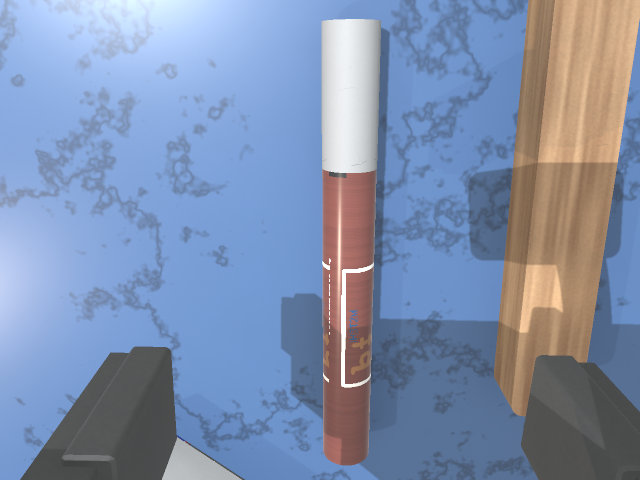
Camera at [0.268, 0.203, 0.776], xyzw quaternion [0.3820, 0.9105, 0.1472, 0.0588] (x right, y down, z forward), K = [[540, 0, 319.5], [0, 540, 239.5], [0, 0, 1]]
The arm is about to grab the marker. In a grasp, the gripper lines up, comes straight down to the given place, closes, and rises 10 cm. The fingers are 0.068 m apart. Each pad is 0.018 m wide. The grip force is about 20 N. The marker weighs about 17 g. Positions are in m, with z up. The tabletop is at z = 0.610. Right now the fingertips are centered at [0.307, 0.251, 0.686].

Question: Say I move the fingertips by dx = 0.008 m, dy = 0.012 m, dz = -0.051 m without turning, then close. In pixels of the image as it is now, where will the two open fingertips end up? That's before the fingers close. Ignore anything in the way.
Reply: [233, 334] and [468, 339]

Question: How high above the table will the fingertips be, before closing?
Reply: 0.026 m

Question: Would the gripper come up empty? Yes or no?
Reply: Yes
